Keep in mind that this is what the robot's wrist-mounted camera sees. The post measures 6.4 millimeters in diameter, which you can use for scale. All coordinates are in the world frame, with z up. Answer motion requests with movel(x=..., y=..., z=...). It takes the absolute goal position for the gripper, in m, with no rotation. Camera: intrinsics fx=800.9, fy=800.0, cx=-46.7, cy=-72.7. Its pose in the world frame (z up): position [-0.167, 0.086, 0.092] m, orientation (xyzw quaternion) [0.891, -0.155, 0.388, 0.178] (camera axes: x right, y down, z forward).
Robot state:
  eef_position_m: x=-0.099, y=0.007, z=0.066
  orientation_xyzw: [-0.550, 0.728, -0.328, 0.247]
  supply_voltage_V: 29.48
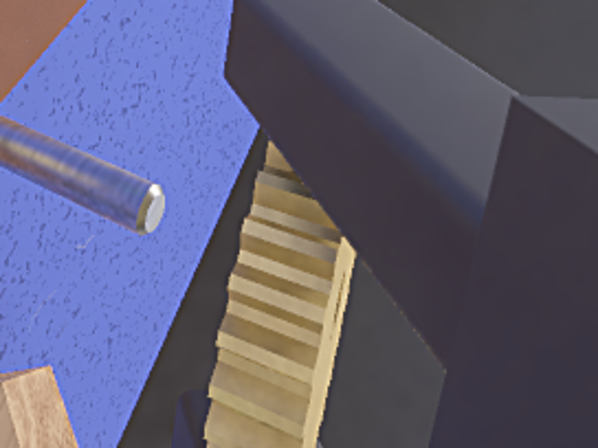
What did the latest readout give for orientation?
[-0.550, 0.728, -0.328, 0.247]
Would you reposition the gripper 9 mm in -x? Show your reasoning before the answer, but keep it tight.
Now at x=-0.099, y=0.007, z=0.066
Move by x=-0.009, y=0.000, z=0.000
x: -0.099 - 0.009 = -0.108
y: 0.007 + 0.000 = 0.007
z: 0.066 + 0.000 = 0.066
=> movel(x=-0.108, y=0.007, z=0.066)
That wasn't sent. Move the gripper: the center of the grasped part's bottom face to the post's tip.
movel(x=-0.098, y=0.009, z=0.053)
